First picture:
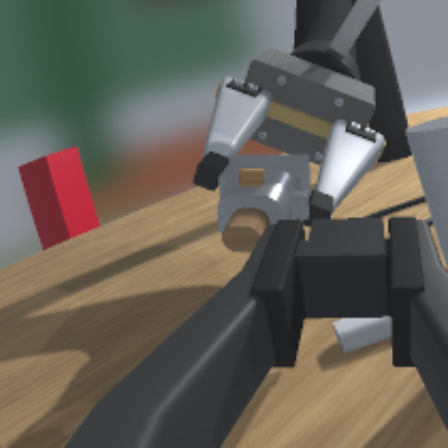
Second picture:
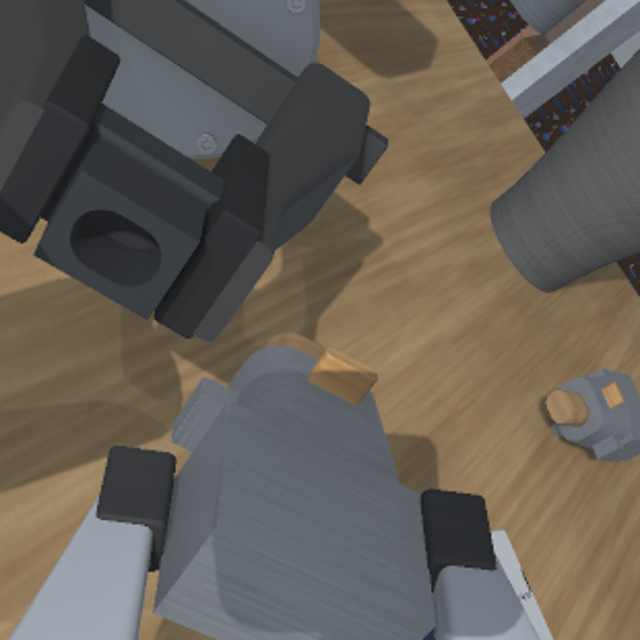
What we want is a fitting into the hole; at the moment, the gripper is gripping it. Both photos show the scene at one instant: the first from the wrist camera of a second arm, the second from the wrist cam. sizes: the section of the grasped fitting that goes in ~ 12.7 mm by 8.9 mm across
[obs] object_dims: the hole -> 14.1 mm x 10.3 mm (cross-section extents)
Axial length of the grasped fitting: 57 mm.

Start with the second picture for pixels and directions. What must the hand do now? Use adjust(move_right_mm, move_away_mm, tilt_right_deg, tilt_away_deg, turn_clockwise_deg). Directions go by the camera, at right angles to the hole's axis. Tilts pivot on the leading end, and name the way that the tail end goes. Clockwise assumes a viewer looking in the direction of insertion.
adjust(-30.2, -12.3, -1, -2, 3)
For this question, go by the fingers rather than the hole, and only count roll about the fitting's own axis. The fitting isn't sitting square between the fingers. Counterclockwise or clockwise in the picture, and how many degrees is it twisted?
Clockwise, 21°
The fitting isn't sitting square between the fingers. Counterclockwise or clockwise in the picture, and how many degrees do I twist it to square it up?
Counterclockwise, 21°
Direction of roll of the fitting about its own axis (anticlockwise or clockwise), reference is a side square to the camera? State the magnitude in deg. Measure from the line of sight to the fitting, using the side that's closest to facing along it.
Clockwise, 30°
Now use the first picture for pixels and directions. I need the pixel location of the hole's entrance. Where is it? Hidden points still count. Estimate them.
(349, 242)
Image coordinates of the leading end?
(241, 239)
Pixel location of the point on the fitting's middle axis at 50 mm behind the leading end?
(269, 180)
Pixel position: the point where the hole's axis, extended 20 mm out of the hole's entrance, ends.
(353, 212)
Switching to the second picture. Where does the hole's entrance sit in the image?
(116, 248)
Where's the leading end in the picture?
(298, 360)
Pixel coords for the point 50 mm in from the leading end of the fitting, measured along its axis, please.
(295, 579)
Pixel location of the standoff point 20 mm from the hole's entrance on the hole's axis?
(95, 312)
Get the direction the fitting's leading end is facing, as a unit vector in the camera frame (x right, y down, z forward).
[0.00, -0.63, 0.78]
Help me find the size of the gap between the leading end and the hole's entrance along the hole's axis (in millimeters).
2.3 mm
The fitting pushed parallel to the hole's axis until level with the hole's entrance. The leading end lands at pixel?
(298, 353)
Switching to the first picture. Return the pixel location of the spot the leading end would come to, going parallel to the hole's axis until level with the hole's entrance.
(239, 243)
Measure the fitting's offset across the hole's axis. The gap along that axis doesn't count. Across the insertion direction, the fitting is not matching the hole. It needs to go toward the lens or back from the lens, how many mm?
Toward the lens, 11.5 mm.
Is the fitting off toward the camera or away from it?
away
